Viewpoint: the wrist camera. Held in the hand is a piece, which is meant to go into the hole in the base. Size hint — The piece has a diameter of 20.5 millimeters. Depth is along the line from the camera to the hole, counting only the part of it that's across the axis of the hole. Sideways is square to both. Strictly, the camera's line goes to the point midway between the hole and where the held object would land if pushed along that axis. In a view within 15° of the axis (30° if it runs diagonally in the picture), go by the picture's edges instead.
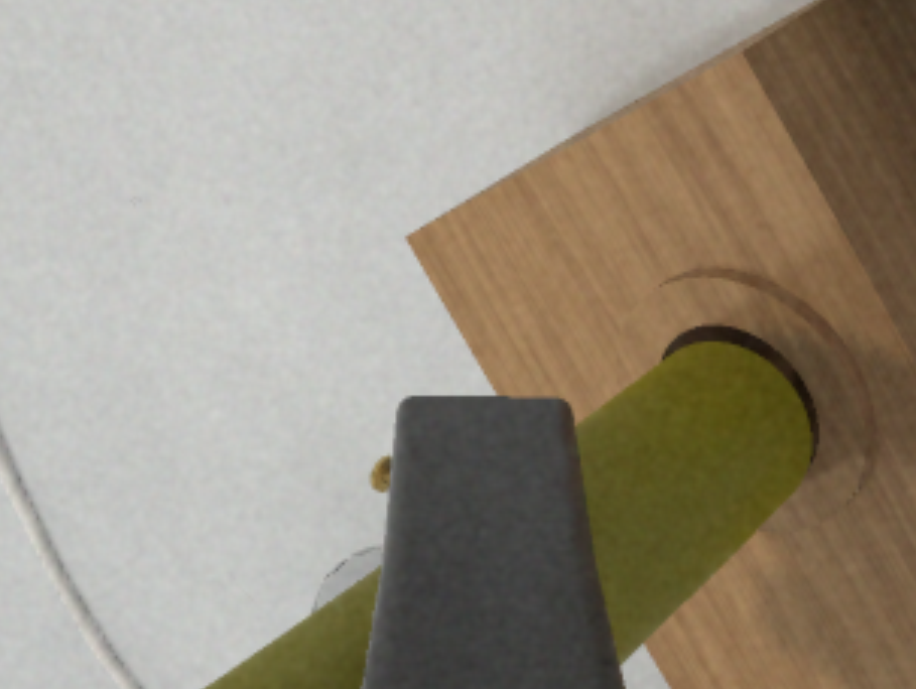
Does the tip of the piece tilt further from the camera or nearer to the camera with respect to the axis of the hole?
Further
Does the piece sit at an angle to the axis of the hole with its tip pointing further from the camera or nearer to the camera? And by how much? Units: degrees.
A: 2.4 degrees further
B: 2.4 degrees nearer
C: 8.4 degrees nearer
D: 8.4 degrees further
D
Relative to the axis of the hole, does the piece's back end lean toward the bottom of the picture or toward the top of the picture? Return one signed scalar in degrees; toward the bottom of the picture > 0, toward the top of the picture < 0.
-1.1
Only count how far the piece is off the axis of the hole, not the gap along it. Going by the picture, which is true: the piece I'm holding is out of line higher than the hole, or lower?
lower
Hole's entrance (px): [736, 409]
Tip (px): [726, 428]
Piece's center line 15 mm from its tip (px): [660, 486]
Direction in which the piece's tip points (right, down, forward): [0.58, -0.26, 0.77]
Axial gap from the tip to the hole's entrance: 3.9 mm
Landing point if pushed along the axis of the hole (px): [744, 412]
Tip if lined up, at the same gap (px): [718, 426]
